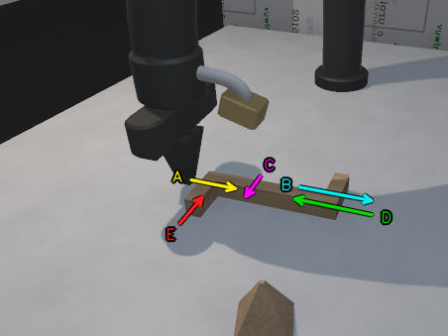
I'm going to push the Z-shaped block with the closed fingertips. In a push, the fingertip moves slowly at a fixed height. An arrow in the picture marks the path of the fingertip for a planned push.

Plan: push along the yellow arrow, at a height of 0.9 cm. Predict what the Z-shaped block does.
It slides along with almost no turn.
